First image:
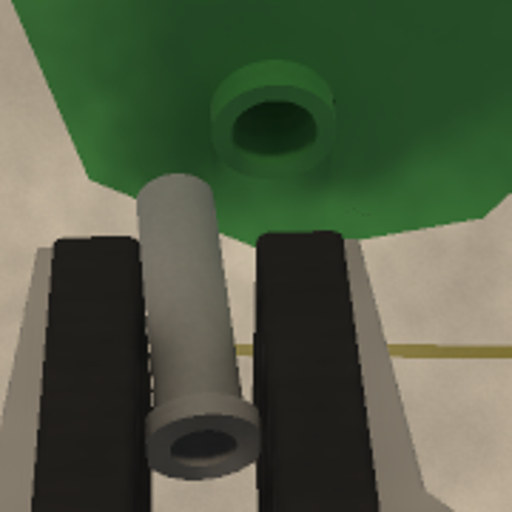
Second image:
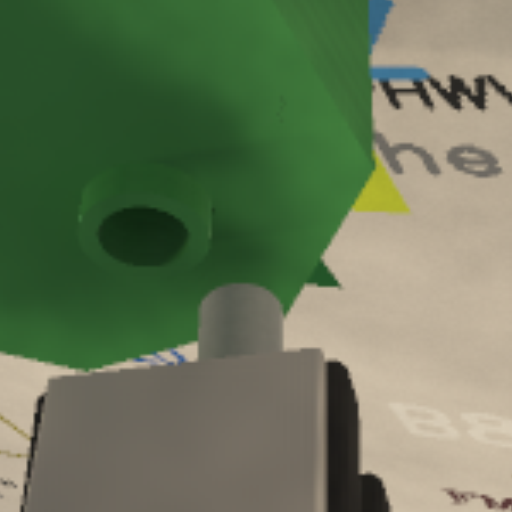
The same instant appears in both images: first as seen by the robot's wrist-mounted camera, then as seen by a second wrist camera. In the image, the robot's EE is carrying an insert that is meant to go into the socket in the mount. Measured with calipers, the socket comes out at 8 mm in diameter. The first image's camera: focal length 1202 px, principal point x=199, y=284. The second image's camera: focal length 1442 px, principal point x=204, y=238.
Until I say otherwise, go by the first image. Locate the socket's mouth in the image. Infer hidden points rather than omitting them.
x=274, y=133

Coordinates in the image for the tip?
x=174, y=201

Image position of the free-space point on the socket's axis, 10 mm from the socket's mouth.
x=281, y=210

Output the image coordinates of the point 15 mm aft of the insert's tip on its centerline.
x=189, y=325

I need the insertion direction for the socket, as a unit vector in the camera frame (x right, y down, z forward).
[-0.02, -0.75, 0.66]

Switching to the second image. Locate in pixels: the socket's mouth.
x=143, y=237

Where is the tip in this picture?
x=241, y=311

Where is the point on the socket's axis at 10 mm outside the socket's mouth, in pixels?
x=134, y=329

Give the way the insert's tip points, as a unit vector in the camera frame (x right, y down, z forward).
[0.03, -0.70, 0.71]

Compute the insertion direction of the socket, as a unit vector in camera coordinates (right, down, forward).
[0.05, -0.76, 0.65]

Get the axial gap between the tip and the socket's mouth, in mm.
1.9

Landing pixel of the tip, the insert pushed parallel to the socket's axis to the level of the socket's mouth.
x=241, y=294

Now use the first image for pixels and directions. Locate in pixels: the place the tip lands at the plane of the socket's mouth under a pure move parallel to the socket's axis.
x=174, y=187

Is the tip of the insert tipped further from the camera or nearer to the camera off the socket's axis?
nearer

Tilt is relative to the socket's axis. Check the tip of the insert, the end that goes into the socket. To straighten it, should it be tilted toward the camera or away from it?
Away from it

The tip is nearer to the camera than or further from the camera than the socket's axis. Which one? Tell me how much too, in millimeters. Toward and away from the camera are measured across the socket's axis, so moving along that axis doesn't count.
6.2 mm further

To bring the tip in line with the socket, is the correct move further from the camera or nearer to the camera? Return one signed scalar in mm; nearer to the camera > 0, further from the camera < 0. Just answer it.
+6.2

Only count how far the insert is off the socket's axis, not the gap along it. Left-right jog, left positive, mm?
-9.6 mm

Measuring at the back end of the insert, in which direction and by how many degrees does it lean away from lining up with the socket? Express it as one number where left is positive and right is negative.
-4°

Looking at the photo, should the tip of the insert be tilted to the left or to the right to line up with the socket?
To the right.
